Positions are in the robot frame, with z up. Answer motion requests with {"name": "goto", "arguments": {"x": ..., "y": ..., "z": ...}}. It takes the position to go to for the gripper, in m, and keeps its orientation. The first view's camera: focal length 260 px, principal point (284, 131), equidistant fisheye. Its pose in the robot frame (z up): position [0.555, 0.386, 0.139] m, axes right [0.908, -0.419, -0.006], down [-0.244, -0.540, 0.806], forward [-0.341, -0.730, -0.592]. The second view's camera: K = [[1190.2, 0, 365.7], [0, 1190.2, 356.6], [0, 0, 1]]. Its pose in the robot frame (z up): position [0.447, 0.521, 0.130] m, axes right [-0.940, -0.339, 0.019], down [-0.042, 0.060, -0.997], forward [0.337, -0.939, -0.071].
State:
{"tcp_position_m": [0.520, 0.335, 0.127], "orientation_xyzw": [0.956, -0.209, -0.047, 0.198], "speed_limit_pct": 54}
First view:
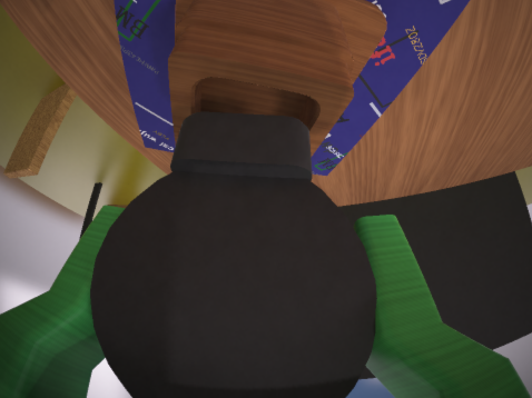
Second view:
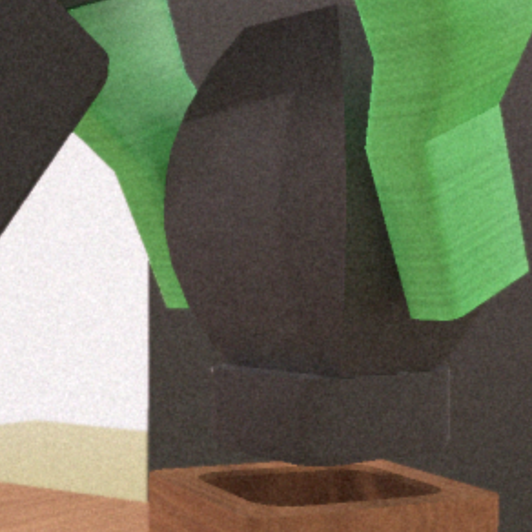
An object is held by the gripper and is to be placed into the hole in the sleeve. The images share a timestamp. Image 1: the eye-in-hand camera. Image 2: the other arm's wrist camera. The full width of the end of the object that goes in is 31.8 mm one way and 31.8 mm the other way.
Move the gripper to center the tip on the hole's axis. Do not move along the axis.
{"name": "goto", "arguments": {"x": 0.522, "y": 0.337, "z": 0.127}}
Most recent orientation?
[0.956, -0.209, -0.047, 0.198]
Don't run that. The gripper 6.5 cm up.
{"name": "goto", "arguments": {"x": 0.520, "y": 0.335, "z": 0.192}}
